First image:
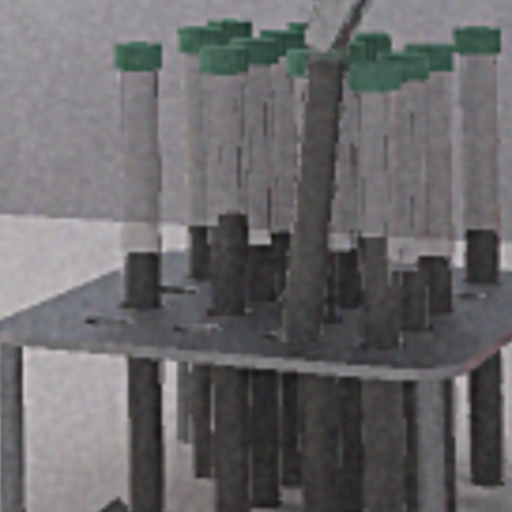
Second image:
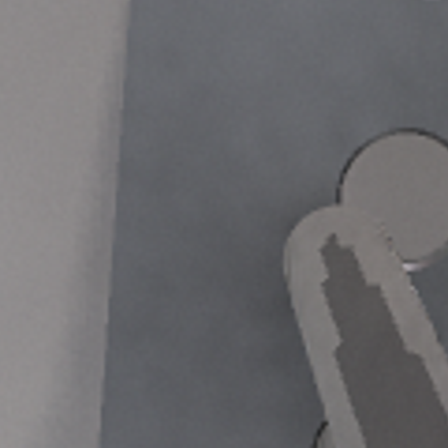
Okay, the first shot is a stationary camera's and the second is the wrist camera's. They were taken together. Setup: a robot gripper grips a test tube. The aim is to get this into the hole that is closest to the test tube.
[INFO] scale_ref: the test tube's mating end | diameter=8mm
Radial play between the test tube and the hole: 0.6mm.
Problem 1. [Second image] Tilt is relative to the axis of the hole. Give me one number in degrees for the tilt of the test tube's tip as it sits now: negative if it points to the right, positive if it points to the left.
+2.4°

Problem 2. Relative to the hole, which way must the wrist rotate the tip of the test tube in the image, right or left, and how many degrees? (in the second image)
Right, 2.4 degrees

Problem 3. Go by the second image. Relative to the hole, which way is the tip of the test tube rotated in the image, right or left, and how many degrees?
Left, 2.4 degrees

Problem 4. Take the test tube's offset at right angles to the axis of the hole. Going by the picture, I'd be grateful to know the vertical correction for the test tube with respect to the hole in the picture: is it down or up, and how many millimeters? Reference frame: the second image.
Up, 4 mm

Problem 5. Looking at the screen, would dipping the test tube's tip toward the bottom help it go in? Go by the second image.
Yes

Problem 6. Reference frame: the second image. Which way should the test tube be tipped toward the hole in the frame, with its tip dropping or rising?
dropping

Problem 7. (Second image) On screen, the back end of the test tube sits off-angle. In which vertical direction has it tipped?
Down

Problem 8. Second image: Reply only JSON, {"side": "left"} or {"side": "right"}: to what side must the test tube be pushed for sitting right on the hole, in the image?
{"side": "right"}

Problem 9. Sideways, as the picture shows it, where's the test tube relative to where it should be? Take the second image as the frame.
Too far left

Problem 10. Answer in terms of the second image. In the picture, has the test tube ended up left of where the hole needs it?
Yes
